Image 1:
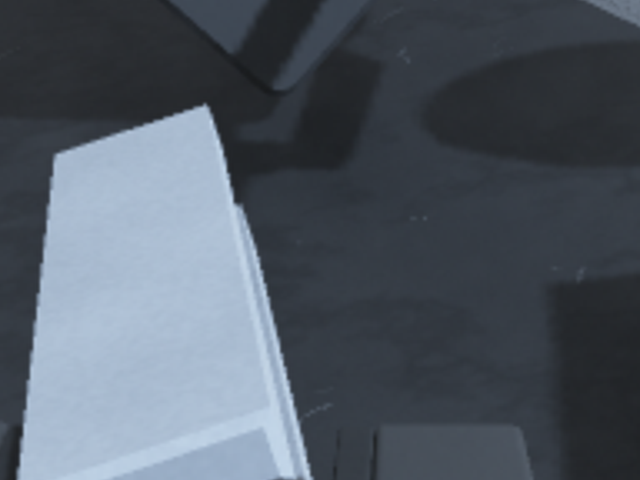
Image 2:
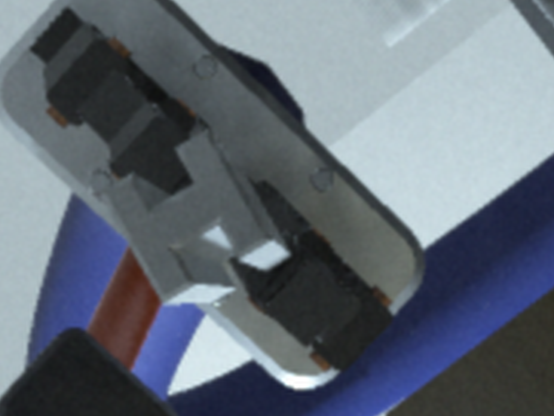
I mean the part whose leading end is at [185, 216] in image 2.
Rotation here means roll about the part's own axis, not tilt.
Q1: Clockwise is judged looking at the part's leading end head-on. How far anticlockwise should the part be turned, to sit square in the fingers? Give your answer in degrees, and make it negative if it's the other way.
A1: +17
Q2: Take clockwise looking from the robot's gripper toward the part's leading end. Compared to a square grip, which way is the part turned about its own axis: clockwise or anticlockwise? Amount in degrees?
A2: 17° anticlockwise
